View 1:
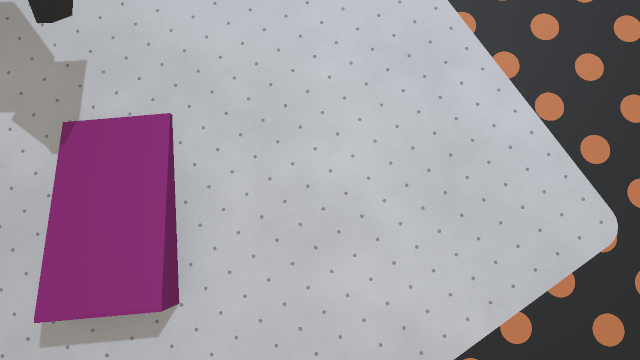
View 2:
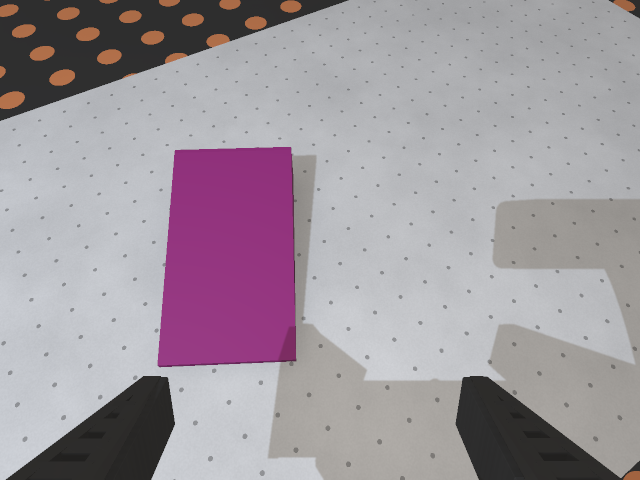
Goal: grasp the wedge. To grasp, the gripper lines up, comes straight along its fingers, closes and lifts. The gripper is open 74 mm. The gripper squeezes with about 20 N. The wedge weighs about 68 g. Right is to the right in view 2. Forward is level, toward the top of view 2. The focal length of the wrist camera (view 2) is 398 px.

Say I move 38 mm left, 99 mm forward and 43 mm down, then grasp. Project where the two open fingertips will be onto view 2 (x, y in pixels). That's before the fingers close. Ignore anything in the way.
[158, 192] and [314, 193]

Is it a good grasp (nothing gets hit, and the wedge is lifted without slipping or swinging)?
Yes.

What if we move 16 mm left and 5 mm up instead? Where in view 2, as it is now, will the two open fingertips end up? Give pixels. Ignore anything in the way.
[98, 397] and [399, 397]

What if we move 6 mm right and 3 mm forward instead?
[198, 388] and [480, 388]

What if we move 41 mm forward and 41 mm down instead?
[223, 306] and [408, 306]

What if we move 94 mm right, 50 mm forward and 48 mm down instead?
[450, 292] and [621, 293]

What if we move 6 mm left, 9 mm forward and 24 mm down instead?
[181, 383] and [412, 383]

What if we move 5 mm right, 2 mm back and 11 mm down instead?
[201, 412] and [464, 412]

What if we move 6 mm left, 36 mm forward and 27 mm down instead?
[196, 304] and [400, 304]

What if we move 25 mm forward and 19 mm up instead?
[167, 279] and [464, 280]
